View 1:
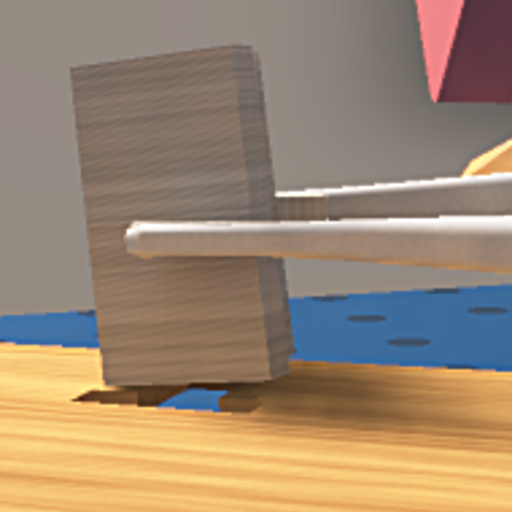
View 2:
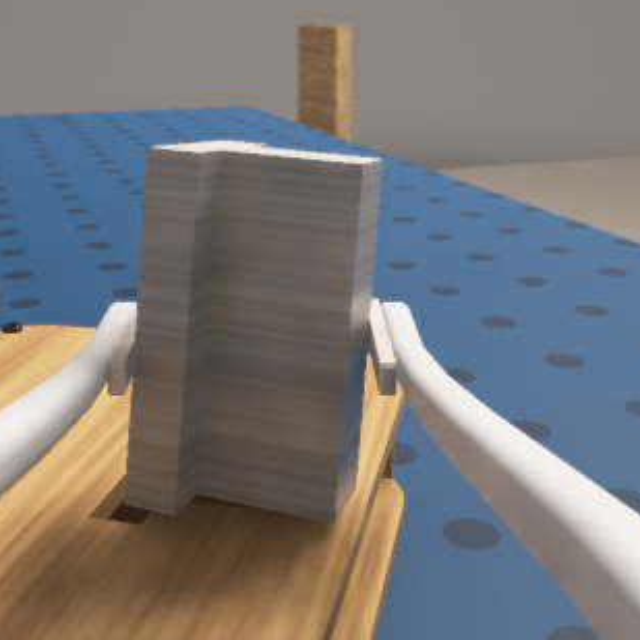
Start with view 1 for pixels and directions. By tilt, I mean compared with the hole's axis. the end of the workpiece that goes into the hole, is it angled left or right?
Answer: right
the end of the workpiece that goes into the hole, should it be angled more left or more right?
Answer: left
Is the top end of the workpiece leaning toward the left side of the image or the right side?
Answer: Left side
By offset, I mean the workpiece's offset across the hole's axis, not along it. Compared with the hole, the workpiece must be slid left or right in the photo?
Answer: Left
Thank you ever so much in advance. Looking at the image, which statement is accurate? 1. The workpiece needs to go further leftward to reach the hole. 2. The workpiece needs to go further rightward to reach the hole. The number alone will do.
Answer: 1
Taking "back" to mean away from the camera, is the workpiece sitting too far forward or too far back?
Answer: too far back
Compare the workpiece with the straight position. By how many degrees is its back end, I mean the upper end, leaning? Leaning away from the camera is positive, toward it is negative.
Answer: +5°
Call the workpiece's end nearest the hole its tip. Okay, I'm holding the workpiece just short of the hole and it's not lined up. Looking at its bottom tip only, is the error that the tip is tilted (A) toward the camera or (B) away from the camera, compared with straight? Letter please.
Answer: A
